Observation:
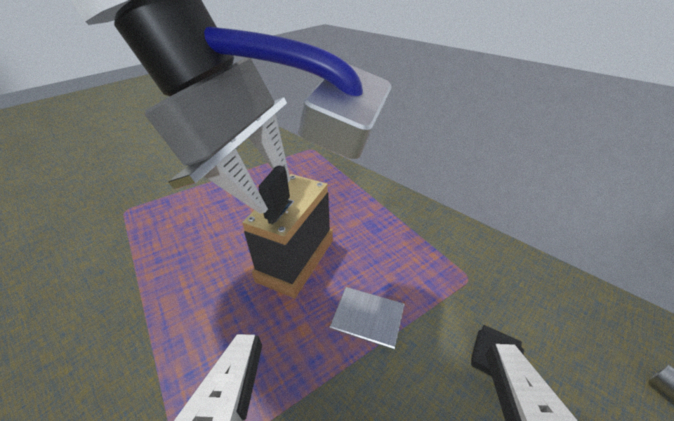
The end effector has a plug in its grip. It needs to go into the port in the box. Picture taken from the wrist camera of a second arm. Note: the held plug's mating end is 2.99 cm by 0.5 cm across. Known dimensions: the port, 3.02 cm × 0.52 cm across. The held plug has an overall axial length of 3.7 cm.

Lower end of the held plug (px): (278, 212)
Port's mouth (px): (281, 210)
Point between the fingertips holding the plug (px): (276, 195)
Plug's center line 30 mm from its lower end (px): (273, 183)
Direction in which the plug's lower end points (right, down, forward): [0.01, 0.76, 0.65]
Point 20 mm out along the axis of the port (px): (278, 192)
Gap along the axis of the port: 1.9 mm
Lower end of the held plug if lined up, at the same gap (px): (281, 208)
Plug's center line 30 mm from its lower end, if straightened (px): (273, 183)
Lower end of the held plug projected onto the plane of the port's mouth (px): (278, 214)
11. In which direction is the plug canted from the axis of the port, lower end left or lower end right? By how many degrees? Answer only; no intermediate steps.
0°
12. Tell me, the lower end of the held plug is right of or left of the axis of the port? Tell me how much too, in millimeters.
Left, 2.8 mm
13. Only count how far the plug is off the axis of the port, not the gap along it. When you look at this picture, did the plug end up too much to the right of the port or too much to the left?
left
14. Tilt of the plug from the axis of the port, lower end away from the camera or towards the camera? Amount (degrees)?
0°
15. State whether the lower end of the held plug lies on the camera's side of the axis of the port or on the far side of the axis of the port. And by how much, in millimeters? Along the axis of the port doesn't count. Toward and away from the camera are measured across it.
Camera's side, 4.4 mm
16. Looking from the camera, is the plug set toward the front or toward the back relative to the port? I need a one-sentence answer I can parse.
It is set toward the front.
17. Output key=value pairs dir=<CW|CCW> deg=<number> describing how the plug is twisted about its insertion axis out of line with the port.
dir=CCW deg=6
